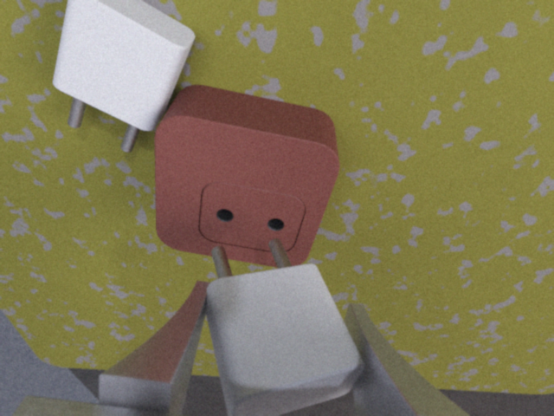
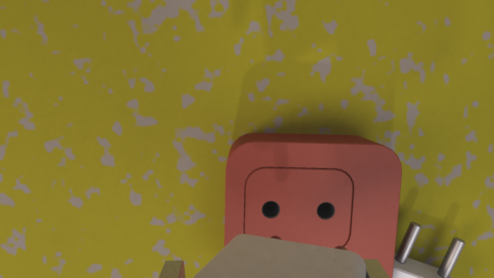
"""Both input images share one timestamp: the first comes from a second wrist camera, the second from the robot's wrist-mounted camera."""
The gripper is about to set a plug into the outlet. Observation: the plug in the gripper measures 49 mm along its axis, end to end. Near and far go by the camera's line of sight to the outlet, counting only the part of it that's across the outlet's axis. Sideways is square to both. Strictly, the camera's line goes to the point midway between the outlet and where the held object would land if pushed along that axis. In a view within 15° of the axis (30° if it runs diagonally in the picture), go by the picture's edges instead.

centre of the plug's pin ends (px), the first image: [246, 245]
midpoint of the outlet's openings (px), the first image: [250, 220]
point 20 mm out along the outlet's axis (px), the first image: [243, 261]
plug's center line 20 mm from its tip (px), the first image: [264, 296]
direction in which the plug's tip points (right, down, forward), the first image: [-0.32, -0.67, 0.67]
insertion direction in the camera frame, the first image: [0.05, -0.64, 0.77]
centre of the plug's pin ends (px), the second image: [307, 247]
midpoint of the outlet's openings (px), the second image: [298, 210]
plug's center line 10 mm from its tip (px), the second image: [300, 262]
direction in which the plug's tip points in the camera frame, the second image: [0.37, -0.11, 0.92]
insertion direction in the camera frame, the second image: [-0.01, -0.14, 0.99]
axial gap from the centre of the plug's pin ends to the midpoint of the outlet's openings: 17 mm
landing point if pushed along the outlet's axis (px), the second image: [297, 223]
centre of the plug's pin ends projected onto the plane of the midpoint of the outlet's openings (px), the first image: [252, 210]

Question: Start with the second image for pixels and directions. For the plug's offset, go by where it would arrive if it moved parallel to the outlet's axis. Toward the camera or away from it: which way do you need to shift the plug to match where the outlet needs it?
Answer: Toward

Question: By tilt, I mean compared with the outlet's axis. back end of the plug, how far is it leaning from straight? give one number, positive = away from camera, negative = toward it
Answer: -10°

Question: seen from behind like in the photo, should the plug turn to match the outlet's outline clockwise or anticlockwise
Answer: clockwise

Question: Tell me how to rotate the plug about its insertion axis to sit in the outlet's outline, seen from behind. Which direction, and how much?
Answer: Clockwise, 2 degrees

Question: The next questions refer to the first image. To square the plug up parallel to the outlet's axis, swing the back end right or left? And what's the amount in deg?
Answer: 22 degrees left

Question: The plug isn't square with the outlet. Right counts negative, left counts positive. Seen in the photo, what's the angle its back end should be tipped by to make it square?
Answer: 22°
